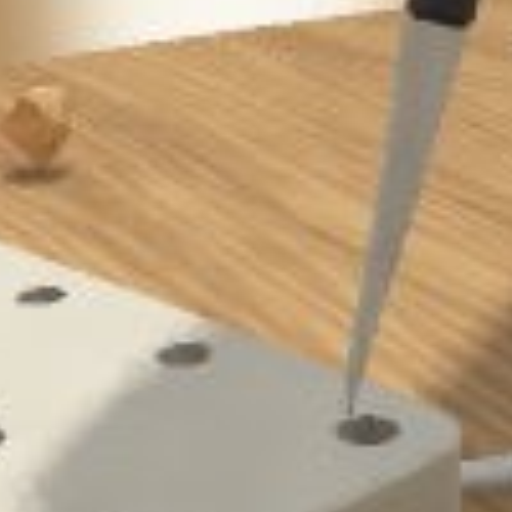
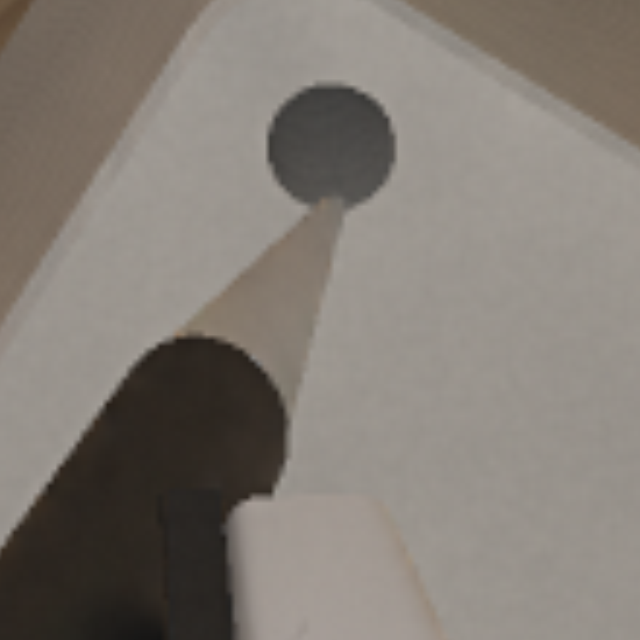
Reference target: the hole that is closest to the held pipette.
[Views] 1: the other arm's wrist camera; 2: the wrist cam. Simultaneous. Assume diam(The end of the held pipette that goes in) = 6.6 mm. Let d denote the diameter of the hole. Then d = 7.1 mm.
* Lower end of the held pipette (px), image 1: (345, 411)
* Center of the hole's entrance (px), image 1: (367, 430)
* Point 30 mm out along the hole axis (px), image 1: (363, 158)
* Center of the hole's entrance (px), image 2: (331, 147)
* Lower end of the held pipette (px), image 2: (333, 206)
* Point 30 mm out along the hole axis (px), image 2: (395, 422)
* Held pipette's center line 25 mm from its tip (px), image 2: (266, 320)
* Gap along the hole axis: 2.0 mm
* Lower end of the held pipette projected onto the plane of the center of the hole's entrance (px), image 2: (330, 190)
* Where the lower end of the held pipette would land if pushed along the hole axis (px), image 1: (345, 428)

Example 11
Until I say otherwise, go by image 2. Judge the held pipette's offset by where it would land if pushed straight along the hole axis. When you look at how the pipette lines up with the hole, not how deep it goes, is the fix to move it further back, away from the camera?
No

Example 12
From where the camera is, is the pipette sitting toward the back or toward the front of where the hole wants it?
back

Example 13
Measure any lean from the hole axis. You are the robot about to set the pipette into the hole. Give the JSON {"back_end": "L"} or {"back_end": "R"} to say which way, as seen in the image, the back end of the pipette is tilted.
{"back_end": "L"}

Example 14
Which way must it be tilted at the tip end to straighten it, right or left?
left

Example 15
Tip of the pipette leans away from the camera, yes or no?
Yes

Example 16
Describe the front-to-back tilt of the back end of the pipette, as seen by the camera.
Leaning toward the camera

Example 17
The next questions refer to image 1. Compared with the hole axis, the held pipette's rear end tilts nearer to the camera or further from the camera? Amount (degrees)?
10 degrees further

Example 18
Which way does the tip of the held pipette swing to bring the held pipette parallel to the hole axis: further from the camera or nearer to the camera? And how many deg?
10 degrees further
